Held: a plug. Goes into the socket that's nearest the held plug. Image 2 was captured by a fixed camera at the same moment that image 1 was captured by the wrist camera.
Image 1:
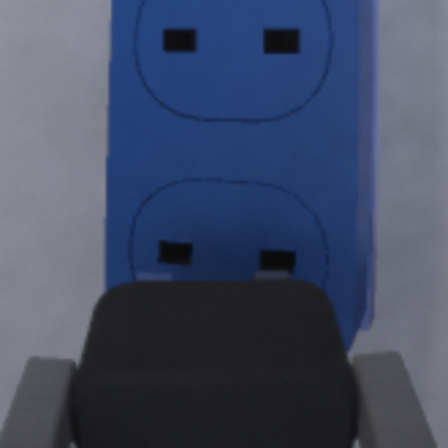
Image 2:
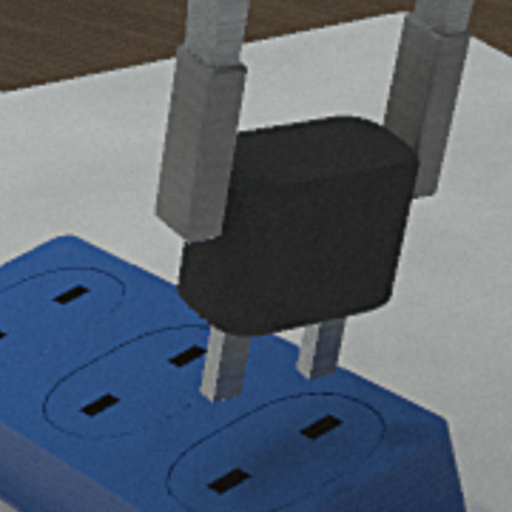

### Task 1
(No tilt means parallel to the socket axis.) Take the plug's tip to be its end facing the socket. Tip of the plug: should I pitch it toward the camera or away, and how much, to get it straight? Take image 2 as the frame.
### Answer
Toward, 4°
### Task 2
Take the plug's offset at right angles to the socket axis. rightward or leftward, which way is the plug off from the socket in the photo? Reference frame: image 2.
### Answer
rightward
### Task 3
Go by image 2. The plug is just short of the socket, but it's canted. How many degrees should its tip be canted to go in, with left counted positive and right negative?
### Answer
-22°
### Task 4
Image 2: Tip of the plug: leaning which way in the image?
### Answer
Left
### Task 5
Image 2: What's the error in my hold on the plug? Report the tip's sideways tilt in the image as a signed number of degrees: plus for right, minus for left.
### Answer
-22°
